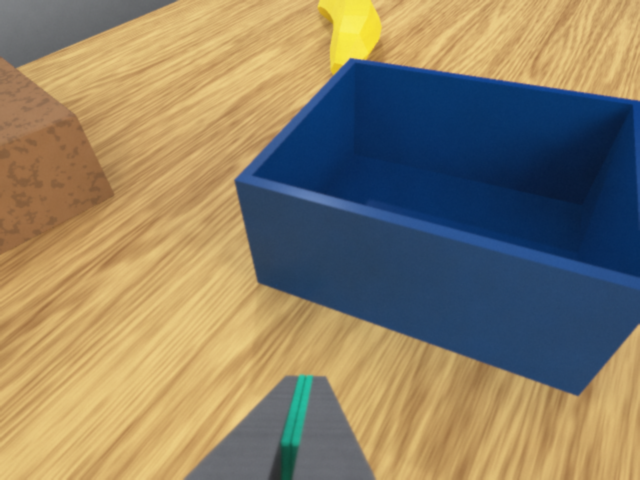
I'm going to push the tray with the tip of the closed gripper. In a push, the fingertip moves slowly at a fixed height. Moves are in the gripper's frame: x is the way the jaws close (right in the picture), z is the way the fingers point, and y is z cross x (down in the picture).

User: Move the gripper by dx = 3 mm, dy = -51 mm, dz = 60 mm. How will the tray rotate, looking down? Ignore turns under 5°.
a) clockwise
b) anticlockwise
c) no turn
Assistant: a

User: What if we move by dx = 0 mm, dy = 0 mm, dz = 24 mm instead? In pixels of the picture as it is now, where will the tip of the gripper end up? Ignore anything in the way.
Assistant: [313, 360]

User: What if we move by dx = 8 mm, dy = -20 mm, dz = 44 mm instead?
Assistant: [340, 285]
